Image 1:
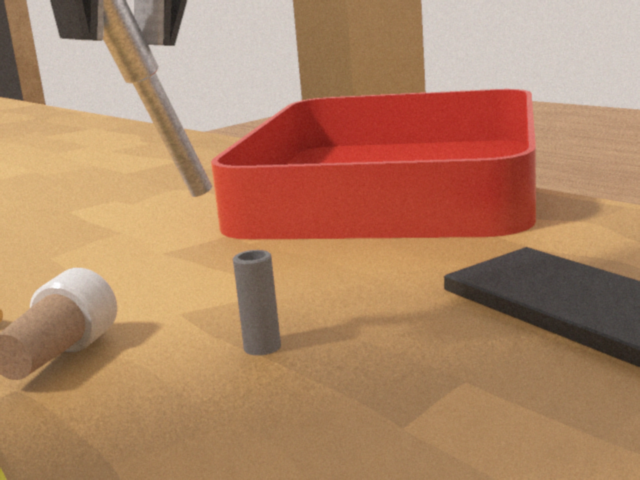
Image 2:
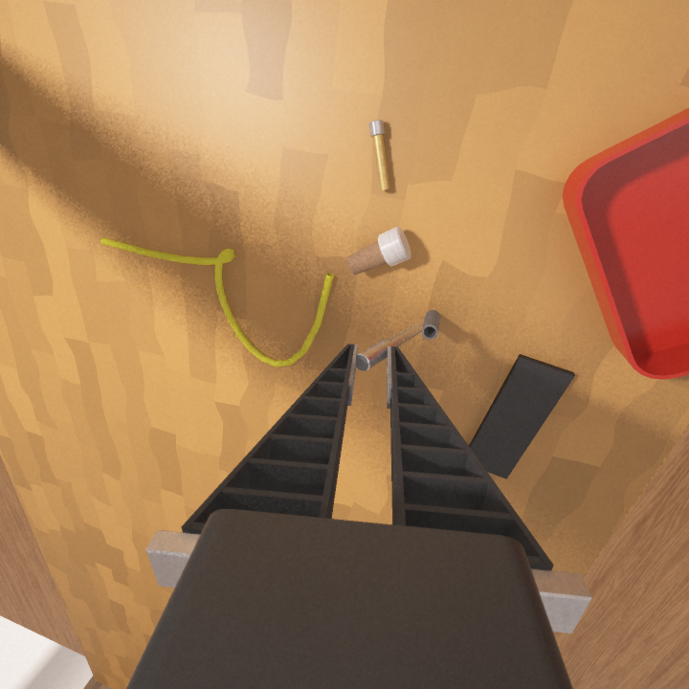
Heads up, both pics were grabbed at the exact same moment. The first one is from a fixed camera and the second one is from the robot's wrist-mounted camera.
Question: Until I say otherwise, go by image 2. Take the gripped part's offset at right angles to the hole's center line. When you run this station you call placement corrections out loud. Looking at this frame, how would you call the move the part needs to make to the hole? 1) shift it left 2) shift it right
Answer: 2

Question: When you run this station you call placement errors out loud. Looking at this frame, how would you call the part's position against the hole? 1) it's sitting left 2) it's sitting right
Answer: 1

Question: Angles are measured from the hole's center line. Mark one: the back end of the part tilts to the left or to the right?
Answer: left

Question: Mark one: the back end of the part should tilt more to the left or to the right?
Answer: right

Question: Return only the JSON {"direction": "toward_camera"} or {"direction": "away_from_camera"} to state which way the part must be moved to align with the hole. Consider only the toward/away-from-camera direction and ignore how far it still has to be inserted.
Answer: {"direction": "away_from_camera"}

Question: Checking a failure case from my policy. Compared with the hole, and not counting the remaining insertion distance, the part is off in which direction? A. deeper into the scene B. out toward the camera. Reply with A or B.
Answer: B
